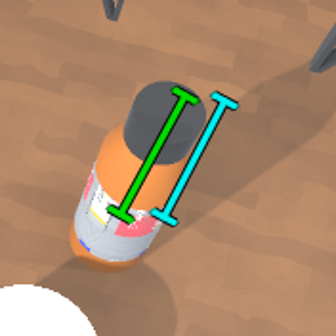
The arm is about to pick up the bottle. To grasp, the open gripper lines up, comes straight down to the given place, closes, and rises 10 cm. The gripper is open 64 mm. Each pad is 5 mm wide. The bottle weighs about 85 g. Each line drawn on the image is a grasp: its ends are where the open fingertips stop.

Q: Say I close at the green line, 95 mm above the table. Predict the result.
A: It's held firmly, and lifts cleanly.
